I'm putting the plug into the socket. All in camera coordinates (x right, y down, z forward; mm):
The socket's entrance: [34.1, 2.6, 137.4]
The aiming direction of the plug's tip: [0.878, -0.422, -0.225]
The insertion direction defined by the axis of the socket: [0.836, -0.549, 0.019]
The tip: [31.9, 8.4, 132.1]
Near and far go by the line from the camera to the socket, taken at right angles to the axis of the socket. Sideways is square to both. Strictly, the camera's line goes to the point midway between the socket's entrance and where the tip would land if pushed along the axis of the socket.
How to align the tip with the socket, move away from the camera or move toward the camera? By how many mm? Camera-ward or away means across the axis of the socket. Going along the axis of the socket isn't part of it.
away, 4.5 mm
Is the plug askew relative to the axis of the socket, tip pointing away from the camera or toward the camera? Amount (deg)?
toward, 13 deg
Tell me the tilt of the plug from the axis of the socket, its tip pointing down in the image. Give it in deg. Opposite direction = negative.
10
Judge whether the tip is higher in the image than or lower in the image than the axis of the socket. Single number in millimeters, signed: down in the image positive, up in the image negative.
4.5
